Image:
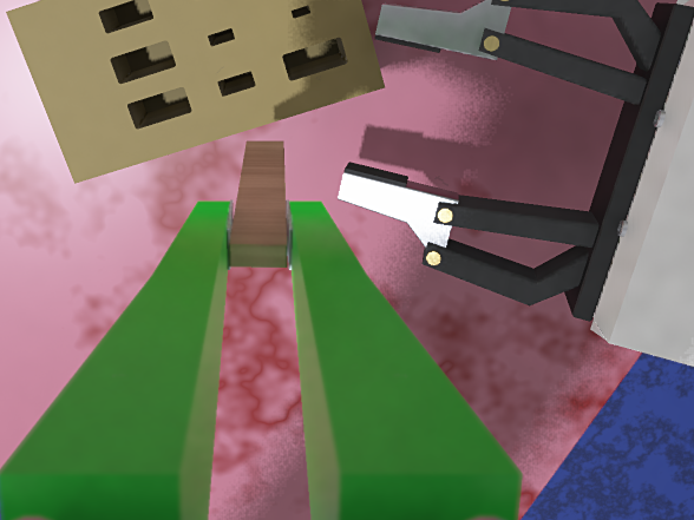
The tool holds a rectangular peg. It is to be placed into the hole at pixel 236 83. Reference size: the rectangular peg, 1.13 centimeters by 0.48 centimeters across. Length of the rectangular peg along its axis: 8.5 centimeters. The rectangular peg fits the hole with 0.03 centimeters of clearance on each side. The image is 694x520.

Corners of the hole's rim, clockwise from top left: [217, 81], [251, 70], [256, 86], [222, 96]
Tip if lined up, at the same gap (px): [234, 101]
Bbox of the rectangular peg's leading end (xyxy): [246, 140, 283, 156]
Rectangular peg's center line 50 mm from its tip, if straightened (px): [267, 202]

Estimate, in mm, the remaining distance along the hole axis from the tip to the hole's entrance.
Unclear from nearly end-on: roughly 21 to 48 mm. A side view would settle it.

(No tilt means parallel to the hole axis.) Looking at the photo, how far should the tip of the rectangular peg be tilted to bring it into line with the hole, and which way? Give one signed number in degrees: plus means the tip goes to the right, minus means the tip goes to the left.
-2°

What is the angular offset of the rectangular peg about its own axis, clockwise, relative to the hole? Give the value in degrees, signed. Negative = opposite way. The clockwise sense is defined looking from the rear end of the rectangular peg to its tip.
18

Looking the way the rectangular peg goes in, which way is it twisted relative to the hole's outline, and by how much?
Clockwise, 18°
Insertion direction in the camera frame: [0.00, -0.27, 0.96]
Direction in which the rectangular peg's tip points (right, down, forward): [0.02, -0.26, 0.96]

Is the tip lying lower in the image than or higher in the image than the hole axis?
Lower

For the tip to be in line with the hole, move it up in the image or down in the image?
Up
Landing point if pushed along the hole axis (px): [264, 126]
